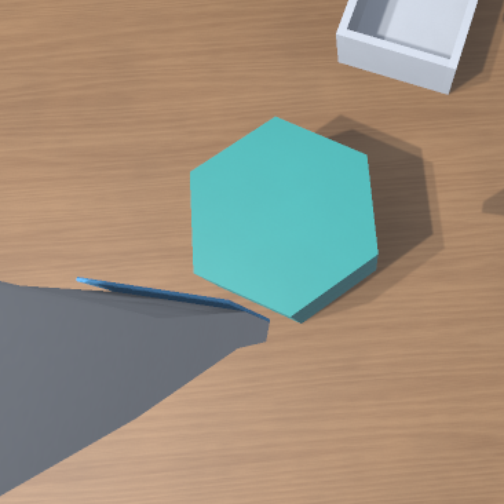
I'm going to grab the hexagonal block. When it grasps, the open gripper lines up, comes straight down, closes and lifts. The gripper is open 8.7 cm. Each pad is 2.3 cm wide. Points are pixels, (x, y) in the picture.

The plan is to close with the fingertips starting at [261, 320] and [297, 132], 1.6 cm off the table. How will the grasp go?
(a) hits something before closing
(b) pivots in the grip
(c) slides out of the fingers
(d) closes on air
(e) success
e
